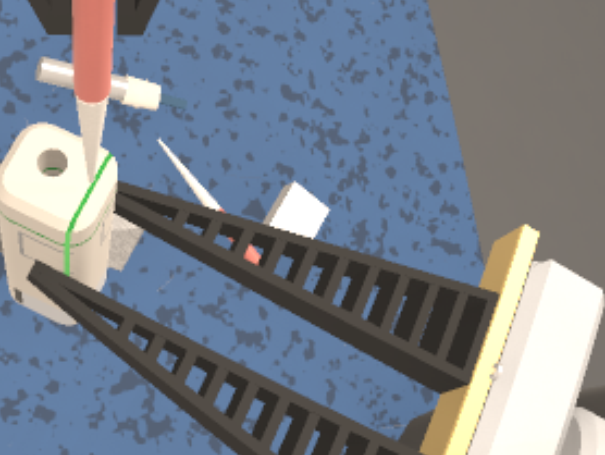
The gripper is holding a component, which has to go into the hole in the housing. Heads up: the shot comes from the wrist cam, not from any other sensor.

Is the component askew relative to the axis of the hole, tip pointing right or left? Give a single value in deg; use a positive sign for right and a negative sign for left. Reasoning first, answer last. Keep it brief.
Tip at (91, 180)
50 mm back along its center line: (92, 68)
If it were straight, that would be at (99, 58)
The difference has a component of 6.6 px left
At about 5.96 px/mm, that's 6.6 / 5.96 = 1.1 mm
Its tail end leans asin(1.1 / 50) = 1° that way, so its tip points right
Final answer: 1
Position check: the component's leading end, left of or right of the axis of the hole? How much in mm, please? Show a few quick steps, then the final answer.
Tip at (91, 180), hole at (52, 162)
Gap along the axis ≈ 5.1 mm
Pushed straight in, it lands at (90, 190)
Its miss has a component of 38.8 px right
Scale that way ≈ 4.64 px/mm
Offset = 38.8 / 4.64 = 8.4 mm
Final answer: 8.4 mm right
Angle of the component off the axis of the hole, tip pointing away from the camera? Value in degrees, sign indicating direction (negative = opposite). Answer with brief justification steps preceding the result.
If it were straight, the component would be seen about 24° from end-on
It's seen about 22° from end-on
Its tail end leans 24 - 22 = 2° towards the camera, so its tip points away from the camera
Final answer: 2
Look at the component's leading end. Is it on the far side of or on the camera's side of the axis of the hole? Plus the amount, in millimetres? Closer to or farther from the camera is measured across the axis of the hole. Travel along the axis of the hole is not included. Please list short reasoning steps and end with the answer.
Tip at (91, 180), hole at (52, 162)
Gap along the axis ≈ 5.1 mm
Pushed straight in, it lands at (90, 190)
Its miss has a component of 26.8 px towards the camera
Scale that way ≈ 4.23 px/mm
Offset = 26.8 / 4.23 = 6.3 mm
Final answer: 6.3 mm to the camera's side
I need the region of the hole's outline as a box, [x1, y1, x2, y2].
[36, 148, 67, 176]
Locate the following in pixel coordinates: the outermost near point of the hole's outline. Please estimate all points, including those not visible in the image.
(51, 176)
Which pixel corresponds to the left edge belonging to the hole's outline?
(36, 162)
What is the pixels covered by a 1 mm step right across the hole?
4.6
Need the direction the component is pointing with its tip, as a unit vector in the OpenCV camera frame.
[-0.07, 0.38, 0.92]
